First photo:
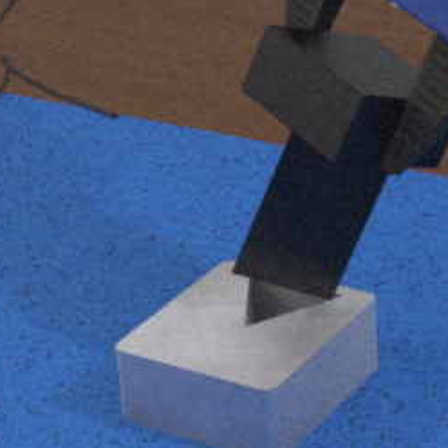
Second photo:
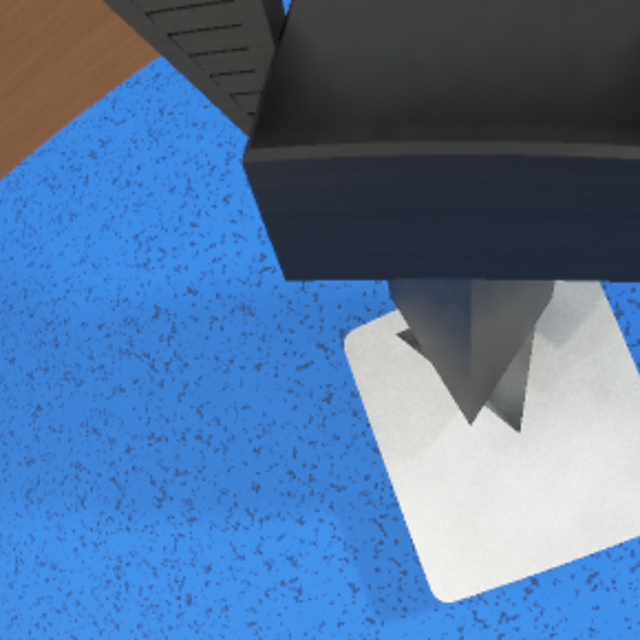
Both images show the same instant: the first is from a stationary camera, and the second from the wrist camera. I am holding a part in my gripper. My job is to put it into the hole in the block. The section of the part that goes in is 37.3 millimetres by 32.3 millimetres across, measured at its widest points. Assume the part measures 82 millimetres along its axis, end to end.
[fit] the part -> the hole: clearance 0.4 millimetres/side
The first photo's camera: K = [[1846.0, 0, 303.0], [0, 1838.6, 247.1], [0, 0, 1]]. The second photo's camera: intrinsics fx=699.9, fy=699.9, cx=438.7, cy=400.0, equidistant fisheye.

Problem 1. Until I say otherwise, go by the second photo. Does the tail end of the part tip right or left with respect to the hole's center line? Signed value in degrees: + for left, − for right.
-12
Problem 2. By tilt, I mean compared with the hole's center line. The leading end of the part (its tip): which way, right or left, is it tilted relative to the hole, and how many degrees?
Left, 12°
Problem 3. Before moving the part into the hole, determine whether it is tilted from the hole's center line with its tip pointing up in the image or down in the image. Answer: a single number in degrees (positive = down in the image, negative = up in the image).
22
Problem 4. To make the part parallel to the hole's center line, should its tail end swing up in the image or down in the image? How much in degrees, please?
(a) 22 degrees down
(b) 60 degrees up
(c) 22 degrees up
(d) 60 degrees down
a
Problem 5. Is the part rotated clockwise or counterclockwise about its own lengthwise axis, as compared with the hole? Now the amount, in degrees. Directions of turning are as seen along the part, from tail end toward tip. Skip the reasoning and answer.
19 degrees clockwise
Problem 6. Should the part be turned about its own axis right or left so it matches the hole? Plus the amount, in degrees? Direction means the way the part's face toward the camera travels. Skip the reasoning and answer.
19 degrees right
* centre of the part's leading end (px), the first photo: (276, 272)
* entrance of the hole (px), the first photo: (279, 298)
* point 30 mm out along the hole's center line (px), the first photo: (273, 221)
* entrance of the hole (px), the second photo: (484, 344)
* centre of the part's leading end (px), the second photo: (471, 336)
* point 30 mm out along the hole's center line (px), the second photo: (453, 323)
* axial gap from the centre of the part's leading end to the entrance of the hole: 9.6 mm
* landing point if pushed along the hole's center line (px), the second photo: (480, 342)
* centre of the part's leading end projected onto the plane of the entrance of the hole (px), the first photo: (278, 296)
